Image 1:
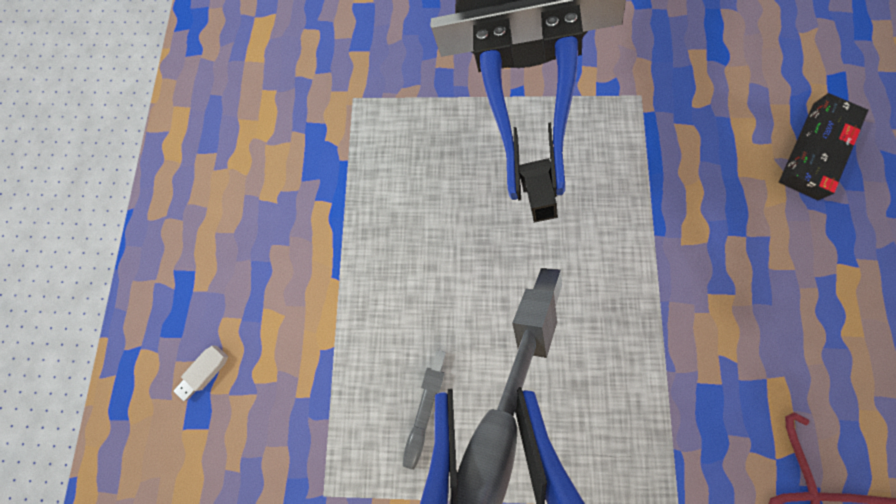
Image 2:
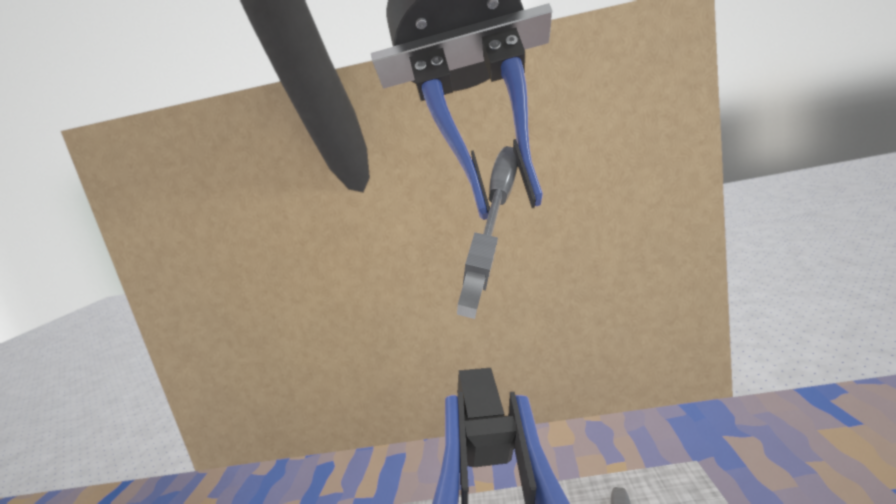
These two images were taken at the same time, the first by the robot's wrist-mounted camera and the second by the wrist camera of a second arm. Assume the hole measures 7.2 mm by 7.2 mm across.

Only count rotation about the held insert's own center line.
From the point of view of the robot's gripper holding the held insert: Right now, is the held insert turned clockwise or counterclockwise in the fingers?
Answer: counterclockwise
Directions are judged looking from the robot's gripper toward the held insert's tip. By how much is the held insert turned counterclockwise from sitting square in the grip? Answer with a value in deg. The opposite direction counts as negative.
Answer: 14
